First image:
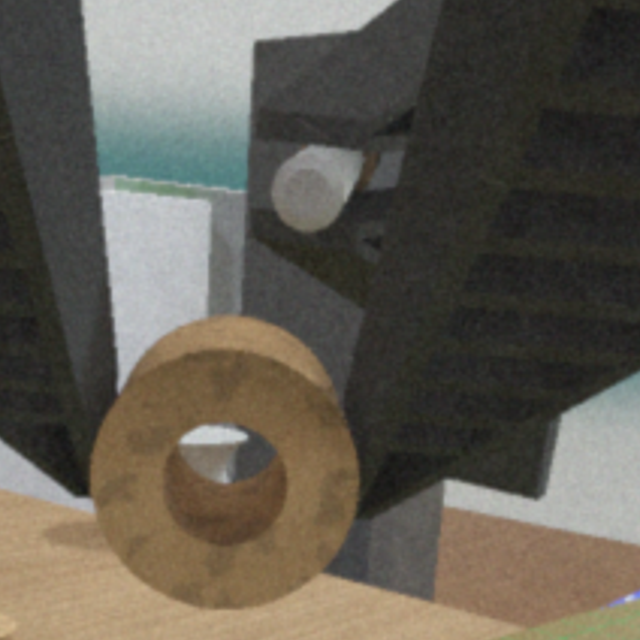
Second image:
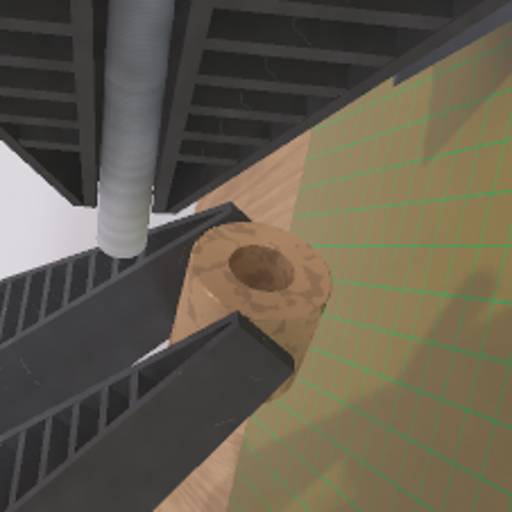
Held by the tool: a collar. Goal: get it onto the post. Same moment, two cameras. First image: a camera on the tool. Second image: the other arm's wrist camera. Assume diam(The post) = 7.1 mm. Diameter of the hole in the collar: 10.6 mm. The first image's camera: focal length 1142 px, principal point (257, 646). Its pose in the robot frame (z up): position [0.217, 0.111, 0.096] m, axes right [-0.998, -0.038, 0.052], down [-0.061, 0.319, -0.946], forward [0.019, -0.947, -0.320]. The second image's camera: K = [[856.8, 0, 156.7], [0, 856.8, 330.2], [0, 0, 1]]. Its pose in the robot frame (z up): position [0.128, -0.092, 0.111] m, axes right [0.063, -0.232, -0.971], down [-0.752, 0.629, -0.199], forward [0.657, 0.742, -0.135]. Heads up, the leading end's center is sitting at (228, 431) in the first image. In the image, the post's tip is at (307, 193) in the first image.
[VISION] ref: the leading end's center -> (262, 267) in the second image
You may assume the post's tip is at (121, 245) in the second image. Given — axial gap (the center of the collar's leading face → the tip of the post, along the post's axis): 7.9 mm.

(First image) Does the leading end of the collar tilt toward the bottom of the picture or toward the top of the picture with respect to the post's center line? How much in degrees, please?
Down, 3°
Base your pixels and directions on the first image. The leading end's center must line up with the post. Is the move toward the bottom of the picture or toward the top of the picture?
Up
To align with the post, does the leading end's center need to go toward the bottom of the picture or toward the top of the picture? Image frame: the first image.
Up
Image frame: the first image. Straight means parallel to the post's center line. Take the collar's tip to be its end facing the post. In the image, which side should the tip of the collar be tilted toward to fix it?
Right
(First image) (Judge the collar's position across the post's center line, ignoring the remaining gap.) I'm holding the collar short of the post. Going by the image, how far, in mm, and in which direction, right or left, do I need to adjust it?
6.8 mm, right
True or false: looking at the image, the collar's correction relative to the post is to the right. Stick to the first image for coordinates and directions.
True
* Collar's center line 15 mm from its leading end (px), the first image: (225, 470)
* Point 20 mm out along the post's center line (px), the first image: (287, 216)
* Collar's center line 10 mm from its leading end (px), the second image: (247, 312)
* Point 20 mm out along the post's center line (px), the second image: (114, 328)
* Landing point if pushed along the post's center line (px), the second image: (272, 232)
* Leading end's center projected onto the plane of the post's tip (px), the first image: (239, 410)
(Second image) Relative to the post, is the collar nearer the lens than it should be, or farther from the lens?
Farther
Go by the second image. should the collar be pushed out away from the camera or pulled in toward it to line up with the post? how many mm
pulled in toward the camera, 7.8 mm
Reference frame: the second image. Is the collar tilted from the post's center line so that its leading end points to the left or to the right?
Right
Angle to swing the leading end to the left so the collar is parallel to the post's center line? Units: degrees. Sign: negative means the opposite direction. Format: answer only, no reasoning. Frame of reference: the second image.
3
